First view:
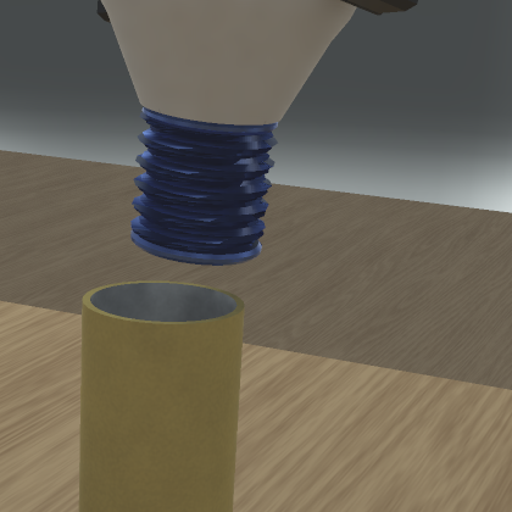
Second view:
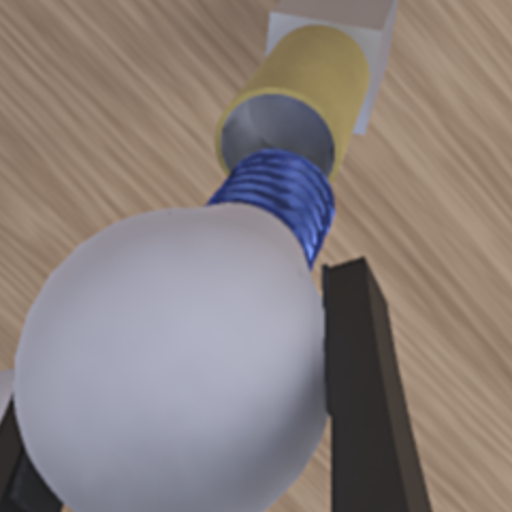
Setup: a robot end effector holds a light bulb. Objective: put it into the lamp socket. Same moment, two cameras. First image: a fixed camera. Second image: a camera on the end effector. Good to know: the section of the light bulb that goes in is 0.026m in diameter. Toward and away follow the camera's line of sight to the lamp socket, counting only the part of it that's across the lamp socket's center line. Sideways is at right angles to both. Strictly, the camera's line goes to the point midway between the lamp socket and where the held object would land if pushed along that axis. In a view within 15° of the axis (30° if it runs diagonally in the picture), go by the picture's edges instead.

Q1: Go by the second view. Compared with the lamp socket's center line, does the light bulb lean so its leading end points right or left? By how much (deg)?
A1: 3.2° right
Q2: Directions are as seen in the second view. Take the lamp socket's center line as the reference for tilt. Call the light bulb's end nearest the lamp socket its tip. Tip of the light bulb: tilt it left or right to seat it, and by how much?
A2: Left by 3.2°
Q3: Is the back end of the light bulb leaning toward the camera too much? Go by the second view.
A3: No
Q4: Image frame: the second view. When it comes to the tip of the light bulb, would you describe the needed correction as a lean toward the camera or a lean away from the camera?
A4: Away
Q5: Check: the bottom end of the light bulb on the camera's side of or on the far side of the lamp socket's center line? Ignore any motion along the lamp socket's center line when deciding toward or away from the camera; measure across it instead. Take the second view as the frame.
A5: Far side
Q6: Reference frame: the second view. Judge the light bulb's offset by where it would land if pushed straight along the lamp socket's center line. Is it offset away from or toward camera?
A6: Away
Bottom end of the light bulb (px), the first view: [195, 246]
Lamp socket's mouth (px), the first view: [163, 301]
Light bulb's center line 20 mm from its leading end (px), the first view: [207, 142]
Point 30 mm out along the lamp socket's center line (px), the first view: [169, 140]
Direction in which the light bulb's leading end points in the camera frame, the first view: [-0.12, 0.92, 0.36]
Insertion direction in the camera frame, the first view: [-0.05, 0.95, 0.31]
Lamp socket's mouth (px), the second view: [277, 148]
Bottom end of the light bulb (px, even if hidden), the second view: [282, 197]
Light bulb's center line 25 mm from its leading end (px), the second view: [245, 258]
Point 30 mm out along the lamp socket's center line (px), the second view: [243, 209]
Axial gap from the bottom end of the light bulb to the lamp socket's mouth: 9 mm
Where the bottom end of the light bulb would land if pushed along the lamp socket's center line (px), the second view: [291, 178]
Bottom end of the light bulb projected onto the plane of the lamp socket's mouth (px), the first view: [193, 294]
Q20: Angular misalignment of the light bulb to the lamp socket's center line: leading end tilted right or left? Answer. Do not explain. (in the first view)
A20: Left
